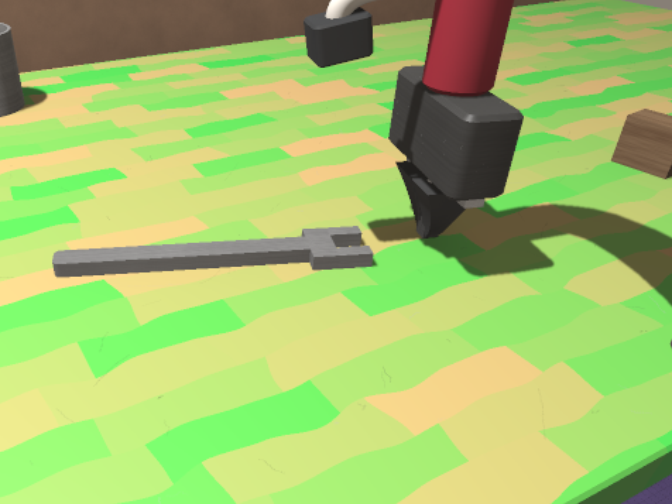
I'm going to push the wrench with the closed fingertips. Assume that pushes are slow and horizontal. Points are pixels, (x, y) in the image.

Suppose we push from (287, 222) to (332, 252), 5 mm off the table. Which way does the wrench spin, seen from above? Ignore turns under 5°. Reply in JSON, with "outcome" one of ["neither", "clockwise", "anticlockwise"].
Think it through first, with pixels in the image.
In the image, it goes mostly right.
The center of mass is at (227, 254).
The push's line passes above the center of mass.
Pushing right, above the center of mass, turns it clockwise.
Answer: {"outcome": "clockwise"}
